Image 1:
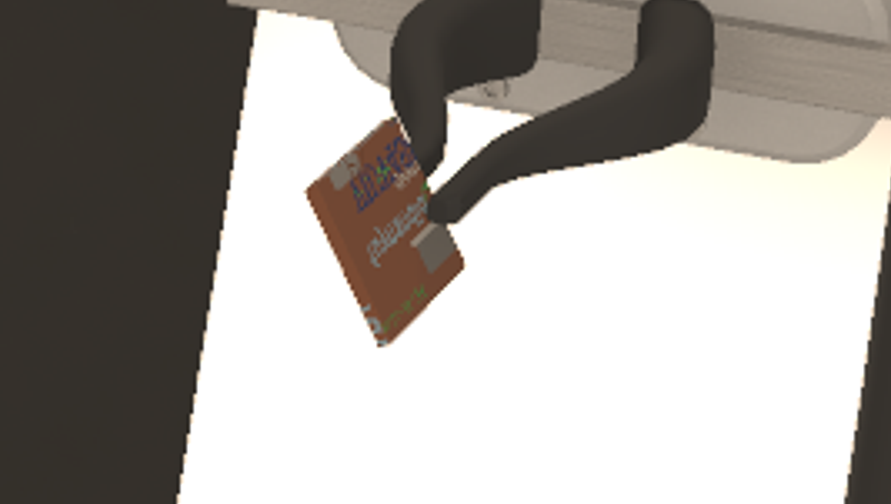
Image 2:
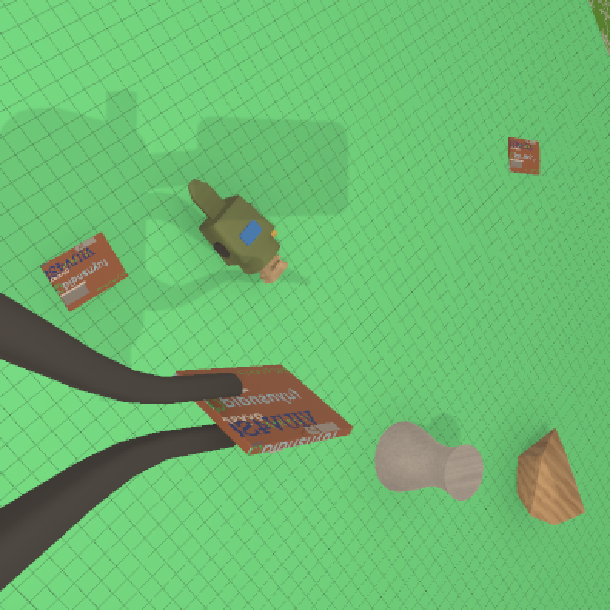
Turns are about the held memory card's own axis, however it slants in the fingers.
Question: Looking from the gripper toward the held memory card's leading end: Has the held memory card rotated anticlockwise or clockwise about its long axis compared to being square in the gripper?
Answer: Clockwise
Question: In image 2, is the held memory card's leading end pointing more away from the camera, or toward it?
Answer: Away
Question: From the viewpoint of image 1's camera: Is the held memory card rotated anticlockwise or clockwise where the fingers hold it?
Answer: Anticlockwise
